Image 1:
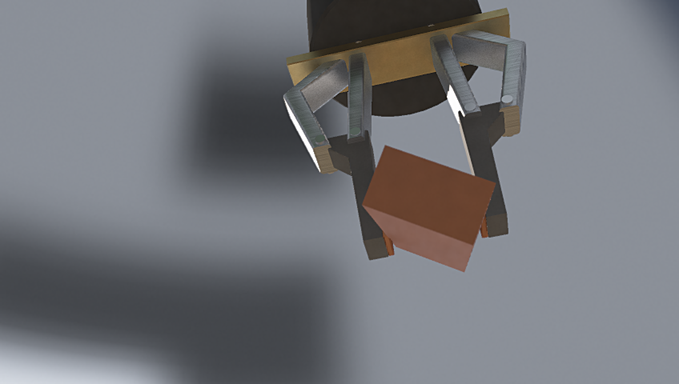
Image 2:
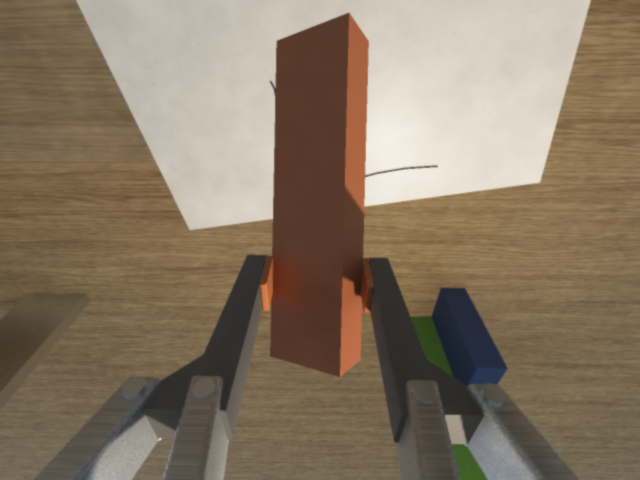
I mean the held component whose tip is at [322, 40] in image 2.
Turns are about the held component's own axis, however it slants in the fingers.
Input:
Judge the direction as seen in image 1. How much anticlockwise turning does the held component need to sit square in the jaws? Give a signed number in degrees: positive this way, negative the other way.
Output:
31.4

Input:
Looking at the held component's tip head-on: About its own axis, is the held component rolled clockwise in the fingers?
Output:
Yes

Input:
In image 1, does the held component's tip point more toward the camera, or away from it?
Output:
Toward

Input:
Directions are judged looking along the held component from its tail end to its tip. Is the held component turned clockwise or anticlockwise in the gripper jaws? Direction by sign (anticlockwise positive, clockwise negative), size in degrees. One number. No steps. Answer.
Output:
31.4
